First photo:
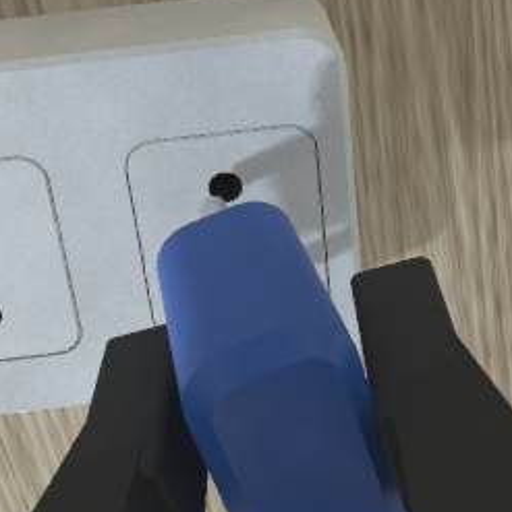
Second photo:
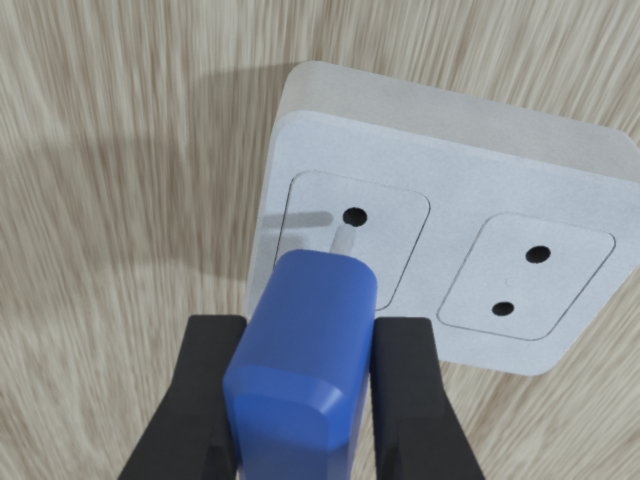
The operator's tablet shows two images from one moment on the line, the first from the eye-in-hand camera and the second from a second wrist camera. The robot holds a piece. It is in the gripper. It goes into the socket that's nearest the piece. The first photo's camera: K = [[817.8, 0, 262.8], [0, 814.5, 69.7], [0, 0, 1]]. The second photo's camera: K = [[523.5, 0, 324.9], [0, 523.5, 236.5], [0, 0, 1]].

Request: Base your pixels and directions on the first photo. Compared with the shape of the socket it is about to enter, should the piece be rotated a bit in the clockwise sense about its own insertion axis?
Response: Yes
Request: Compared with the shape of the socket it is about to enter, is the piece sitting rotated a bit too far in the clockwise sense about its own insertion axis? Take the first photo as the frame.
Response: No
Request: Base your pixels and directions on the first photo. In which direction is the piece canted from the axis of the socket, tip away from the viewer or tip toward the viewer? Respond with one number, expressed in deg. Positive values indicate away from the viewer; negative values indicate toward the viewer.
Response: +1
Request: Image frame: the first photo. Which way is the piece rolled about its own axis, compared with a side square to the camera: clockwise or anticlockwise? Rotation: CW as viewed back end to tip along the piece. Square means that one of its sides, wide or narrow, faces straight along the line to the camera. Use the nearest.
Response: anticlockwise
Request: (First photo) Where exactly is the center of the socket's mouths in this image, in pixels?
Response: [232, 237]
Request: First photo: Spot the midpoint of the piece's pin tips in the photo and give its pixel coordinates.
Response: [231, 255]
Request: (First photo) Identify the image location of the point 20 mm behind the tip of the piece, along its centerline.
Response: [257, 330]
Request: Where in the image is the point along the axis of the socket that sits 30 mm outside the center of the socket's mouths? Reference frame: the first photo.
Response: [236, 357]
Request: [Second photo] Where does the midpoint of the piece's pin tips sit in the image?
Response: [345, 264]
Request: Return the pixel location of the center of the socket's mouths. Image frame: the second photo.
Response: [345, 248]
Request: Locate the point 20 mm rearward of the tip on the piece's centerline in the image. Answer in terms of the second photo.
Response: [326, 328]
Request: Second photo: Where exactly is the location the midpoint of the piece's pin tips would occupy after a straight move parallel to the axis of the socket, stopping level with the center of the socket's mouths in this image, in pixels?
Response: [346, 248]
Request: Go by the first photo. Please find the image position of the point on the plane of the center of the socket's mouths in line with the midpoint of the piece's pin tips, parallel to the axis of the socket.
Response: [230, 237]
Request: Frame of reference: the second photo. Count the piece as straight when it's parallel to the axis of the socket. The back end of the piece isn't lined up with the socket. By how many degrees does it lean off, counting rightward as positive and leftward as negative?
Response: -9°
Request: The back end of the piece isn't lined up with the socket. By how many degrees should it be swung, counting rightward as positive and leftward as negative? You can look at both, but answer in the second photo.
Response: +9°
